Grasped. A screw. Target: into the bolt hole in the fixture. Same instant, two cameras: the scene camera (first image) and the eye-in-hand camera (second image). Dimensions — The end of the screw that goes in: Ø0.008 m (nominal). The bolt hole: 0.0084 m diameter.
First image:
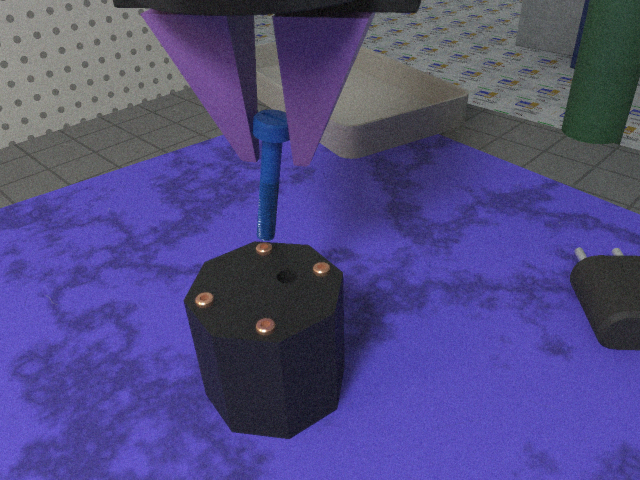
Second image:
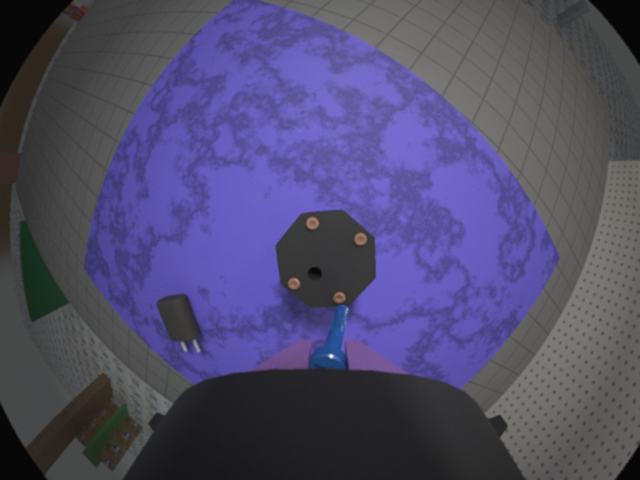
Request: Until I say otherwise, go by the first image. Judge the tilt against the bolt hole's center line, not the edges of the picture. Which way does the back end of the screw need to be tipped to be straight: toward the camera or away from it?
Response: The back end needs to be tipped away from the camera.
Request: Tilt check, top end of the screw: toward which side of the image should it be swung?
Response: Left
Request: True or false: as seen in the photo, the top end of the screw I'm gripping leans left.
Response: False
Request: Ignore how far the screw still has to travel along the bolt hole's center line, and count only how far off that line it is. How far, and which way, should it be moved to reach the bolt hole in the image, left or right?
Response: 7.0 mm right
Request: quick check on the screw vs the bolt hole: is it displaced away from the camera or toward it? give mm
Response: away from the camera, 27.1 mm
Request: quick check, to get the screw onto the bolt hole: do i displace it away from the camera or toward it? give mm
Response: toward the camera, 27.1 mm
